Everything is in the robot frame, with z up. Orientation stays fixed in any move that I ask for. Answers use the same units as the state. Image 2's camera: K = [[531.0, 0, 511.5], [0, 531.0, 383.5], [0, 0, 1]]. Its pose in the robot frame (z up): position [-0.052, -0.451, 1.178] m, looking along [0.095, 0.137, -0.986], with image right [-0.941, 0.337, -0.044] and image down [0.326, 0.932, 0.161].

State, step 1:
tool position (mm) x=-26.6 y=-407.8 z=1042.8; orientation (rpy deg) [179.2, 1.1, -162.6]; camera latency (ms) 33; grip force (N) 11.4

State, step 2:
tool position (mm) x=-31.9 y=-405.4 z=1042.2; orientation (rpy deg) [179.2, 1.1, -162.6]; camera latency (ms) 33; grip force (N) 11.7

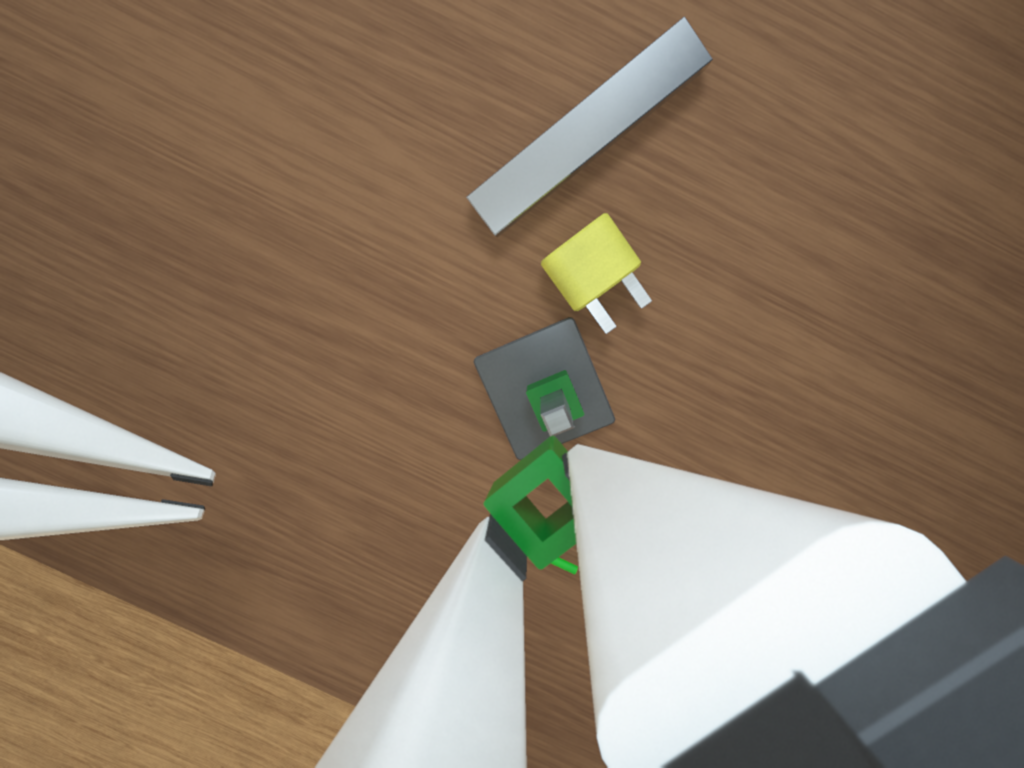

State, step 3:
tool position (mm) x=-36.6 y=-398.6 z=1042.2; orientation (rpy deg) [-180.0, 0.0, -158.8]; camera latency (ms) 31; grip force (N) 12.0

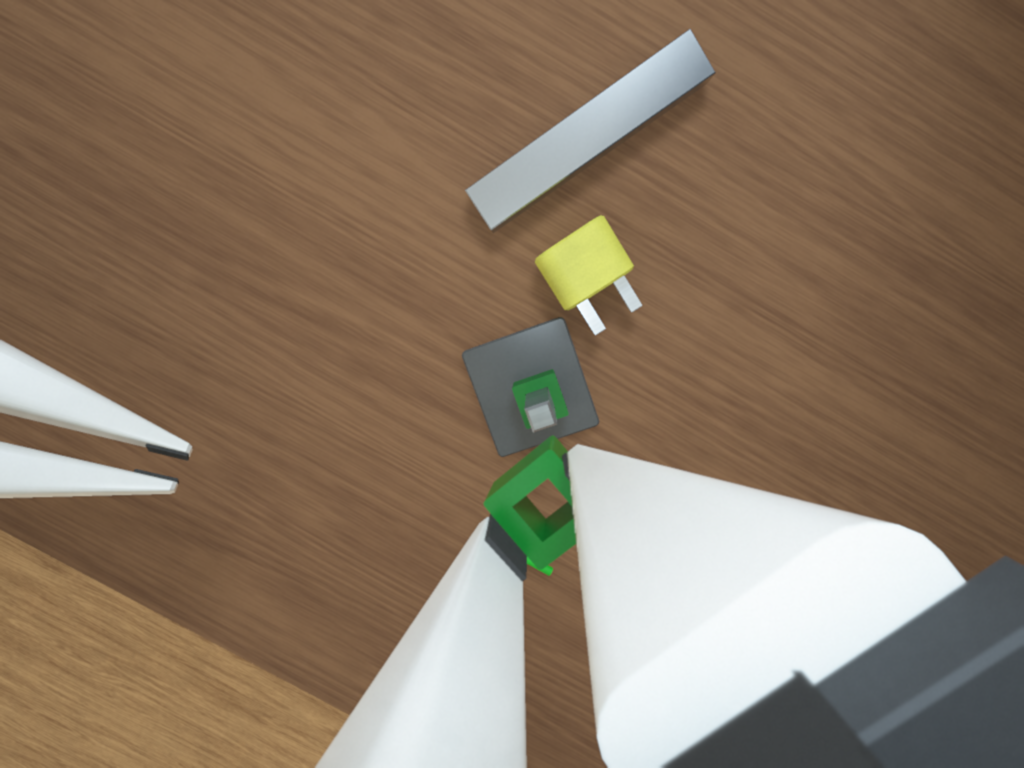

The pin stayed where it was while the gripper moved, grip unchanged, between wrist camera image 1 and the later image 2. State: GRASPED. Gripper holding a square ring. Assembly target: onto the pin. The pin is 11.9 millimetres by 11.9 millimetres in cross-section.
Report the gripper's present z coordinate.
1042.2
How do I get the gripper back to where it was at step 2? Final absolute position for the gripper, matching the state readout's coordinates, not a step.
x=-31.9 y=-405.4 z=1042.2
